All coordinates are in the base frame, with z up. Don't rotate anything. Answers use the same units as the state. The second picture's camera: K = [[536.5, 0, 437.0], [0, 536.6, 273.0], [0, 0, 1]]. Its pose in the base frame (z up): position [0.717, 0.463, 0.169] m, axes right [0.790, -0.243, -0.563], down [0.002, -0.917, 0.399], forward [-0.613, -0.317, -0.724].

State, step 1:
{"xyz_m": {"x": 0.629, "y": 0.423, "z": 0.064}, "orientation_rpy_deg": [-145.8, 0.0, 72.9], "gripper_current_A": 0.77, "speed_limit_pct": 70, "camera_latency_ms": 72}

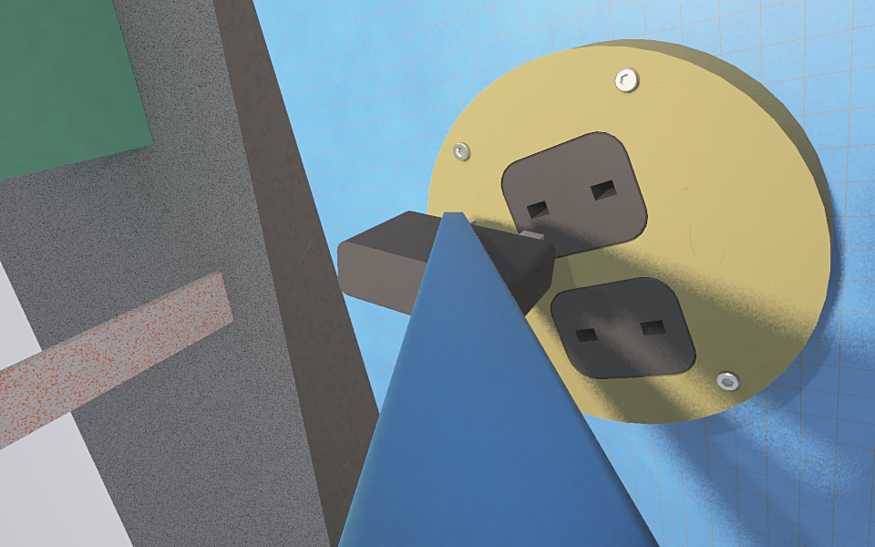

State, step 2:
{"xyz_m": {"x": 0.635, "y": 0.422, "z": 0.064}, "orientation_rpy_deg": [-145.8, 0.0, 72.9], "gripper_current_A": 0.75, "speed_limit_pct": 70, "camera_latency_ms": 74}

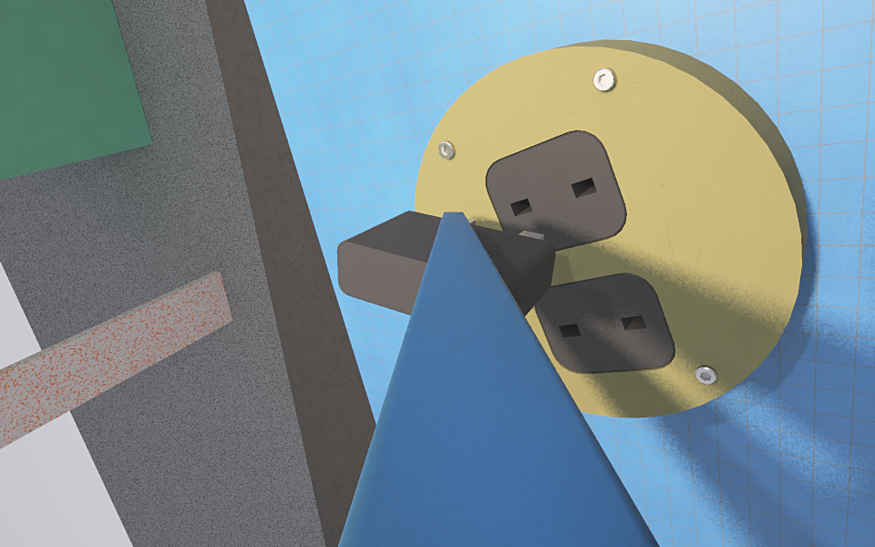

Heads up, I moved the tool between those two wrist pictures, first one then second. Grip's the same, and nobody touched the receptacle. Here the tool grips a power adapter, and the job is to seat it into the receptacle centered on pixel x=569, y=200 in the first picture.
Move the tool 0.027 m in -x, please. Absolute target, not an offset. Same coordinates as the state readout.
{"x": 0.608, "y": 0.422, "z": 0.064}
